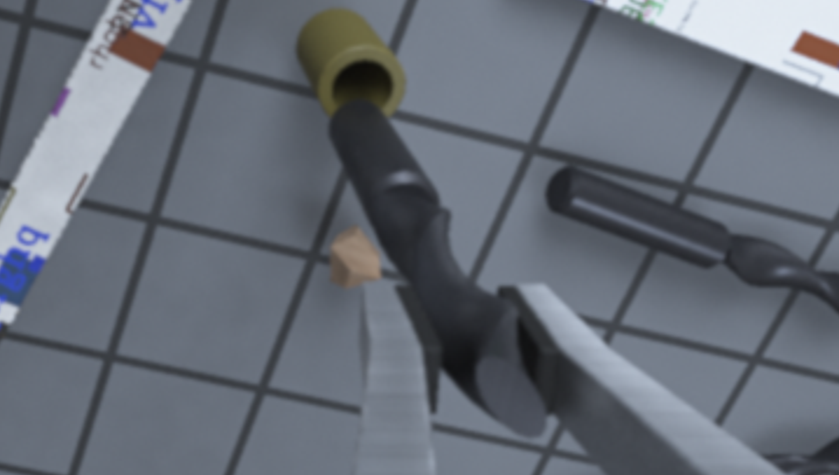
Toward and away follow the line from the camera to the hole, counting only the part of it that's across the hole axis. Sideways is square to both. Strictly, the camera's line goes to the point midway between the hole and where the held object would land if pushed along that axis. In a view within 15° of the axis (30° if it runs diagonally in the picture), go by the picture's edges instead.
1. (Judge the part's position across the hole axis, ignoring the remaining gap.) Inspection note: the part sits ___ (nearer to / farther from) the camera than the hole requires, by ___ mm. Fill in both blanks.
Farther from, 5.2 mm
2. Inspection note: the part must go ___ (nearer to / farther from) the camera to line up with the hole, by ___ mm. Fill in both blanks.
Nearer to, 5.2 mm
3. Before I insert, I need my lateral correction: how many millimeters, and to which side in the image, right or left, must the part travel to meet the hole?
5.0 mm, right
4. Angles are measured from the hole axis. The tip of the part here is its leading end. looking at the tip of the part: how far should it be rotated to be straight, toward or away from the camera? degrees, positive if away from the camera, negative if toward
-6°
